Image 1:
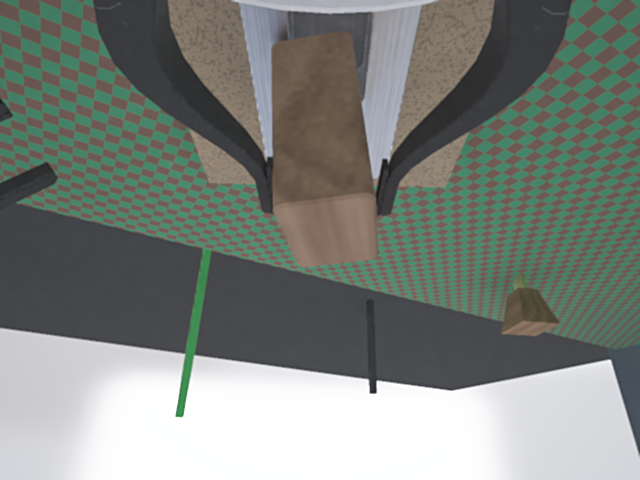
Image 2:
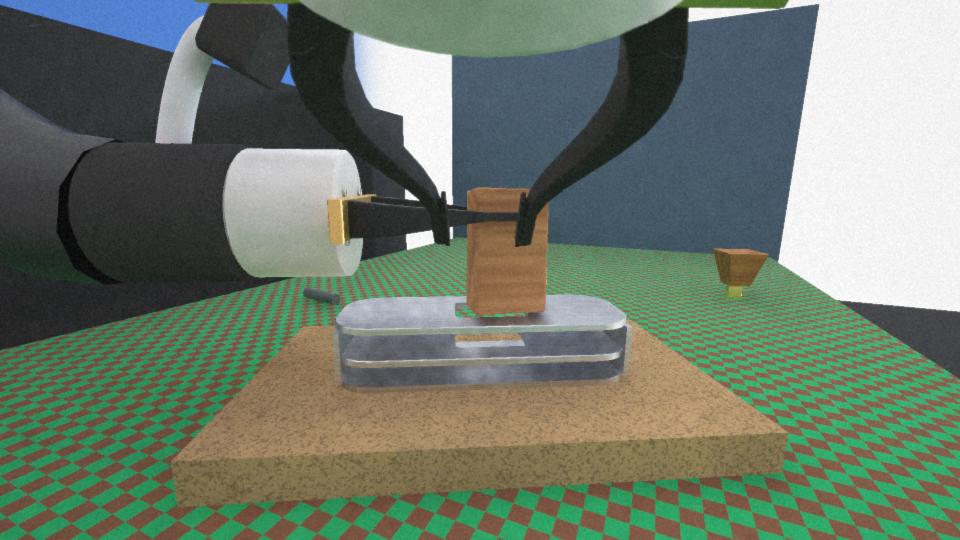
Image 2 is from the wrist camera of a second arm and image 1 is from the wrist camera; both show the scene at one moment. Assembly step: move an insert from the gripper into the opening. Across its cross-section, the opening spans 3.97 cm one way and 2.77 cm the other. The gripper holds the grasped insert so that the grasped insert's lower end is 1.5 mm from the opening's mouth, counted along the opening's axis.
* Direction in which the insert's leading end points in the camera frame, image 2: [-0.01, 0.99, 0.12]
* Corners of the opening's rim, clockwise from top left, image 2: (454, 302), (520, 301), (529, 316), (455, 317)
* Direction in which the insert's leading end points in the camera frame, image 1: [-0.06, -0.88, 0.47]
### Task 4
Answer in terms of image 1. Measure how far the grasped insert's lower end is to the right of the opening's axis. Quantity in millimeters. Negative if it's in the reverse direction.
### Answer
-3.7
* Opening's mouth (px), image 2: (489, 309)
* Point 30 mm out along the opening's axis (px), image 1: (328, 125)
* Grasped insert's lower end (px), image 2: (504, 308)
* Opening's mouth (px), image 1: (329, 60)
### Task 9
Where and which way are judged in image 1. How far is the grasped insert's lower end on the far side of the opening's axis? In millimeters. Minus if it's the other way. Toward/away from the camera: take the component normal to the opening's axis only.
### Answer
+7.9
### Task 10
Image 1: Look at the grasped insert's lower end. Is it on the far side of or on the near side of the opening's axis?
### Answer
Far side
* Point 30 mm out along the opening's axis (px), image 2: (490, 256)
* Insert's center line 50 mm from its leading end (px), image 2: (506, 217)
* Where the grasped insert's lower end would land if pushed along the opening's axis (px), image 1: (318, 78)
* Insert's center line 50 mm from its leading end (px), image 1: (328, 195)
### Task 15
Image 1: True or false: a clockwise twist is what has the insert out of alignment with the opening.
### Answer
False
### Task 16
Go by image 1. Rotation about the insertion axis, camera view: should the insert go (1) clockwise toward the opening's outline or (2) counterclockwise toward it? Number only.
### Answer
1
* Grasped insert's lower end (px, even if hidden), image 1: (318, 81)
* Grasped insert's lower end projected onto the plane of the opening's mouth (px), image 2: (504, 310)
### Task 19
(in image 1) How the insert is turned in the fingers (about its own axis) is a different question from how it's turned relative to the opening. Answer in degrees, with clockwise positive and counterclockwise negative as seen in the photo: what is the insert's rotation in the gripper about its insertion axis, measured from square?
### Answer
-8°
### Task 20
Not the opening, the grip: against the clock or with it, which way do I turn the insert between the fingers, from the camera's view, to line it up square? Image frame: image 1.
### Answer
with
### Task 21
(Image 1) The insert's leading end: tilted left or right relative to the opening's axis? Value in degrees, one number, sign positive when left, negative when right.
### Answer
+5
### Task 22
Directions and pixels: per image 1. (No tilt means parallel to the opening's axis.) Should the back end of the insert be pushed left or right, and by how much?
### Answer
Left, 5°
